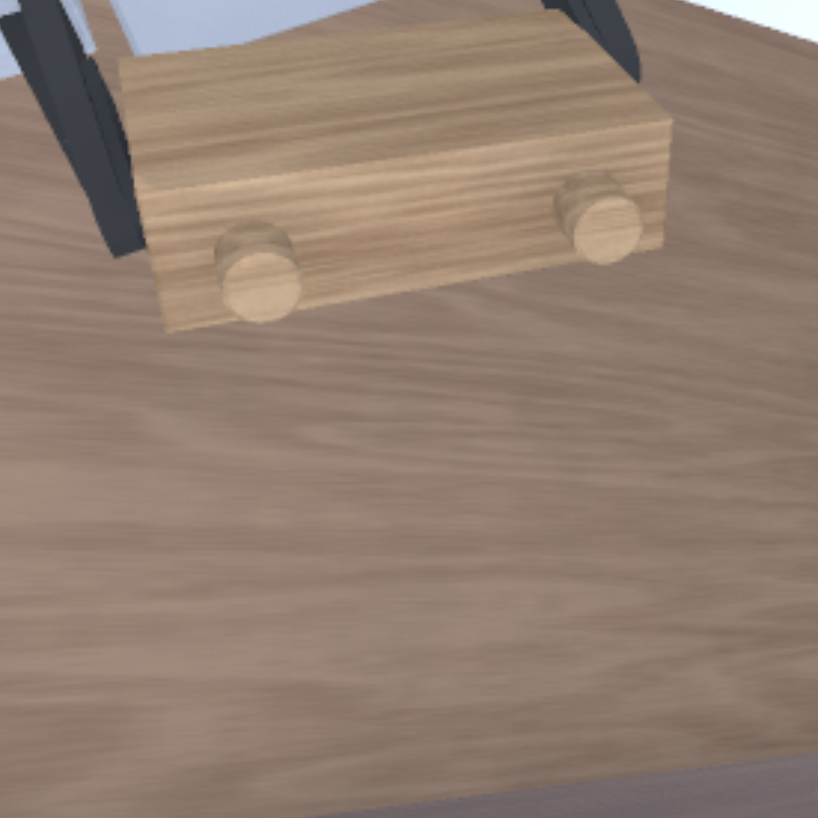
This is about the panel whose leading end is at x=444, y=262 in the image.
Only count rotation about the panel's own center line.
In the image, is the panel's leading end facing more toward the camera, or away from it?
toward

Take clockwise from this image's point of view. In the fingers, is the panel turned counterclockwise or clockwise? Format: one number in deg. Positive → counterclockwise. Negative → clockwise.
-10

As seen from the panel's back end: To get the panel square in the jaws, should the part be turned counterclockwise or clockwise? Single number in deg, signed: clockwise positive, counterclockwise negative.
10

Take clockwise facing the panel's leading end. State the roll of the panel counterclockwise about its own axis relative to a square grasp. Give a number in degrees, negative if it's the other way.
-10

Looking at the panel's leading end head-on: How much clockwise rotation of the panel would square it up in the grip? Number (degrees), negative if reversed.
-10
